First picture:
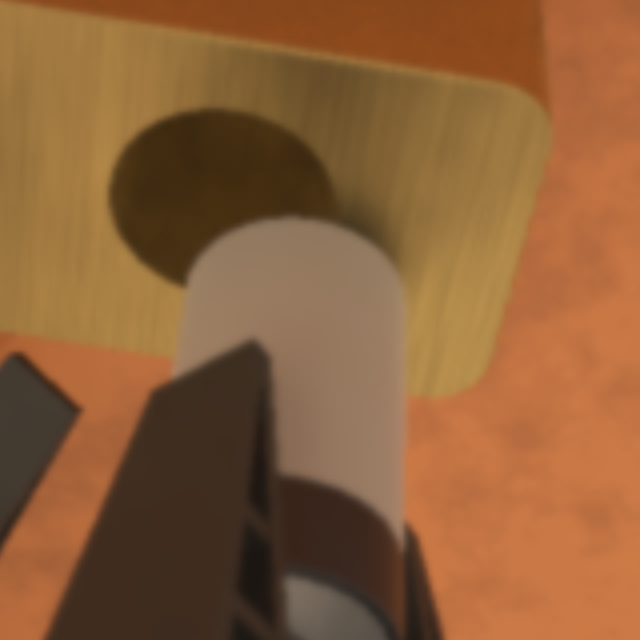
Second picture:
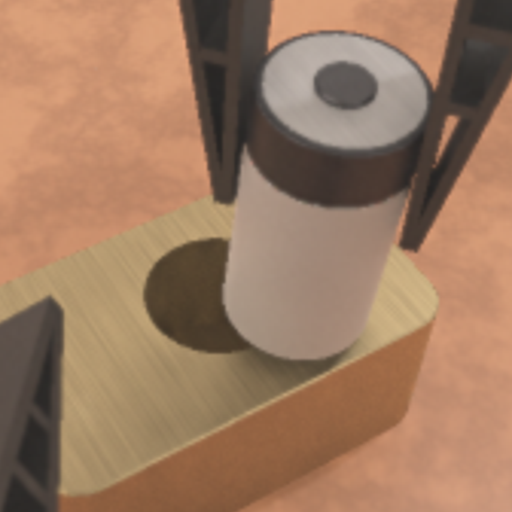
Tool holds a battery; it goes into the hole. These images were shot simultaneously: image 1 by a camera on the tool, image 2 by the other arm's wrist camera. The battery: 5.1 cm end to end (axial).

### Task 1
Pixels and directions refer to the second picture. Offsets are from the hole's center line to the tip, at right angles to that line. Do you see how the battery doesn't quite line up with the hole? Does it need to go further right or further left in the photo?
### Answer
It needs to go further left.

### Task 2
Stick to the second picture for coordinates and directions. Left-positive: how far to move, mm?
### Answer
14.2 mm

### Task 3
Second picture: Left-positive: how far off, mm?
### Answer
-14.2 mm

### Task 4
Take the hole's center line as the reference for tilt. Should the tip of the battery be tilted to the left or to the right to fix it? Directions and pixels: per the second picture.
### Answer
The tip should be tilted to the right.

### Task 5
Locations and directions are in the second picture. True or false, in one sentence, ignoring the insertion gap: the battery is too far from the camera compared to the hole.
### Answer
False, it is not too far from the camera.

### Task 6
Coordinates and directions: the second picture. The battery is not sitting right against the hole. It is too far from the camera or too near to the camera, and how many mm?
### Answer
Too near to the camera, by 2.1 mm.
